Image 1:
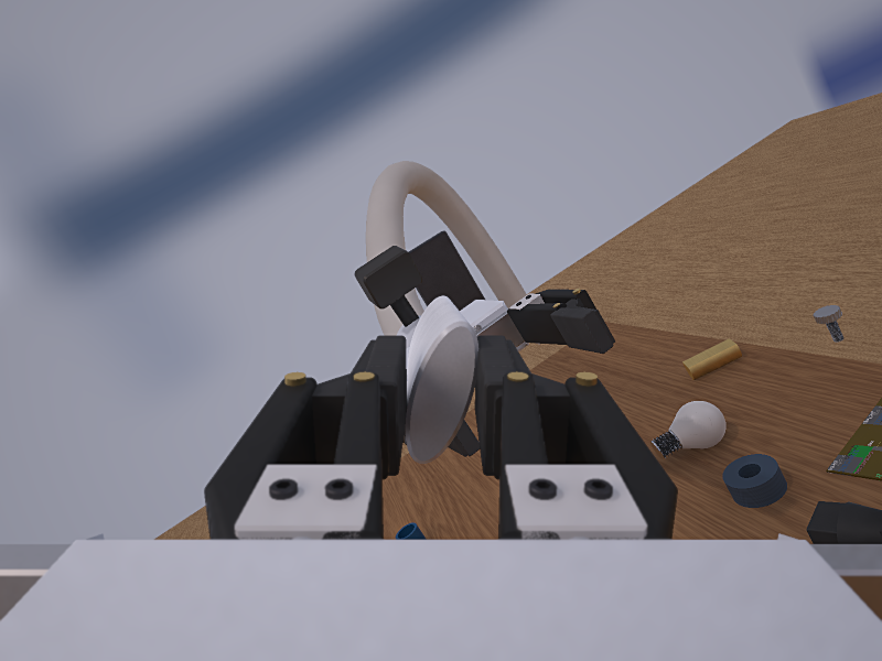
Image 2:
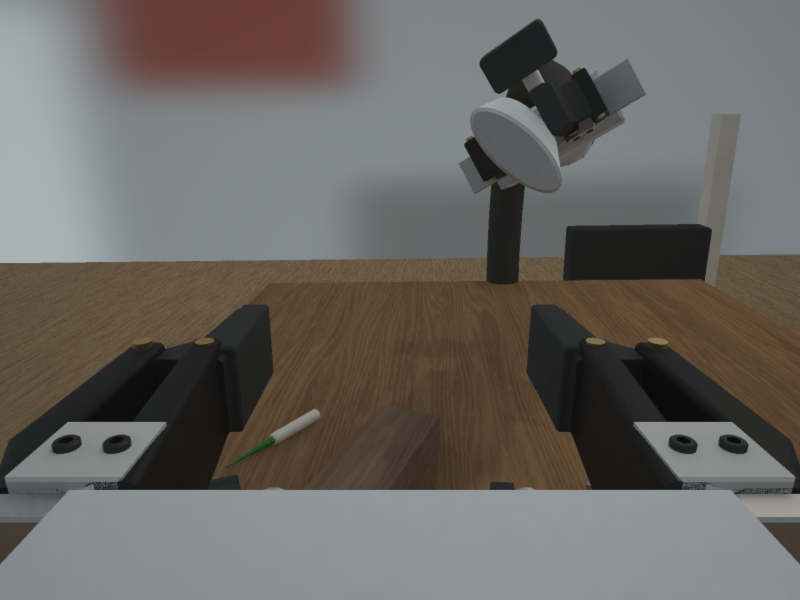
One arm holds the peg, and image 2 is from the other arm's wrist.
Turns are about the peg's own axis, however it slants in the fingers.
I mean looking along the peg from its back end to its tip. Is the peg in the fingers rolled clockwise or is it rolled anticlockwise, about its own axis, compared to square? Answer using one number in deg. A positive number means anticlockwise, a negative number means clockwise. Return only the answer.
-18
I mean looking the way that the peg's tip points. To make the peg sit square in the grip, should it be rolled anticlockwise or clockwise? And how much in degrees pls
anticlockwise, 18°
